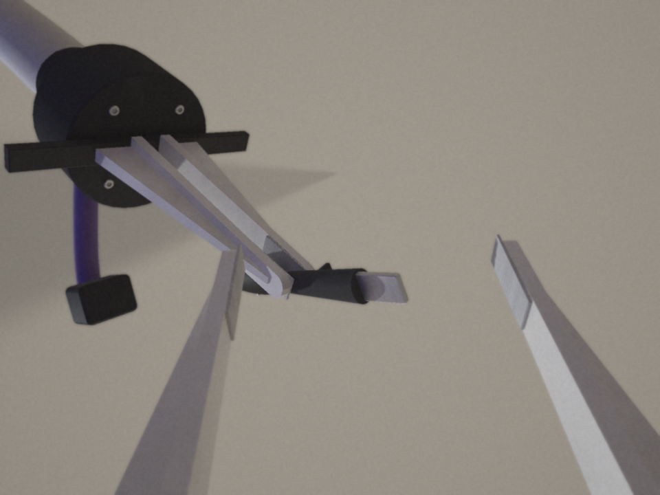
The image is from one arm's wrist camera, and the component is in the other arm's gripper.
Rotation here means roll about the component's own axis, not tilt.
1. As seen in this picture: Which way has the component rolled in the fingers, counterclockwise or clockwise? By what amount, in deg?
17° counterclockwise
